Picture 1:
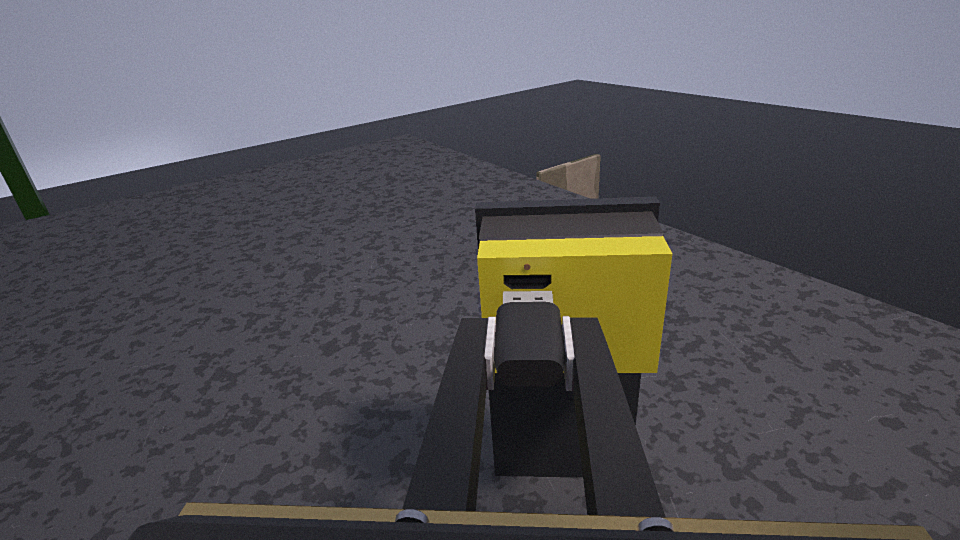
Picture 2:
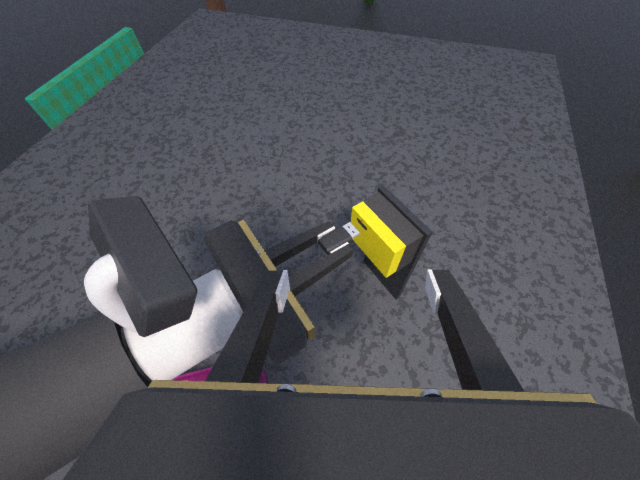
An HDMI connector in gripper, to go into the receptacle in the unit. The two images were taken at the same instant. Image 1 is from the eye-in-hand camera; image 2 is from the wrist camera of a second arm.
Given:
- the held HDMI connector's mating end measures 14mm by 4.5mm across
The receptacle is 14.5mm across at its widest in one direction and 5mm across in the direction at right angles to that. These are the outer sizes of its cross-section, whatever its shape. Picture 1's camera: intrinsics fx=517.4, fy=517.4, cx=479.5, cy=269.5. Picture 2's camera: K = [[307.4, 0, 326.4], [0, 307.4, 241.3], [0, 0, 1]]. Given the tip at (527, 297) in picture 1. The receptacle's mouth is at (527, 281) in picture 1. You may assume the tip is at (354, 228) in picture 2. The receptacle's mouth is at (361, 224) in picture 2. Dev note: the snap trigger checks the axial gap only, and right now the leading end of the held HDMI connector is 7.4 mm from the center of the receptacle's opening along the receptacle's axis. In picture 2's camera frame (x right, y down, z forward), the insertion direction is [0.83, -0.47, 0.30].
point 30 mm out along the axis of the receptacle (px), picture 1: (527, 341)
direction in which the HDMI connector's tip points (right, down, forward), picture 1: [0.06, -0.49, 0.87]
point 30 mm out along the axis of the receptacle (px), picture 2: (333, 240)
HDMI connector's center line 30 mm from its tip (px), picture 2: (326, 245)
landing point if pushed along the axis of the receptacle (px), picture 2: (361, 224)
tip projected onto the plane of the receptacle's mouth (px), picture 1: (527, 284)

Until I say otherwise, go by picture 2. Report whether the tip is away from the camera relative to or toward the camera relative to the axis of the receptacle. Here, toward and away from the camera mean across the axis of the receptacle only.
away

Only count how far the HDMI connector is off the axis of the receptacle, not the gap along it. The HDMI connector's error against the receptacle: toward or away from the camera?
Away

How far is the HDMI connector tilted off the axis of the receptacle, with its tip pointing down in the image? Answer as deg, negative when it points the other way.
-0.7

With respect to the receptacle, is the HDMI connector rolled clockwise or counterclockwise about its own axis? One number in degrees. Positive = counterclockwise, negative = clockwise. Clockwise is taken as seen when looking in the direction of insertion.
-0.6
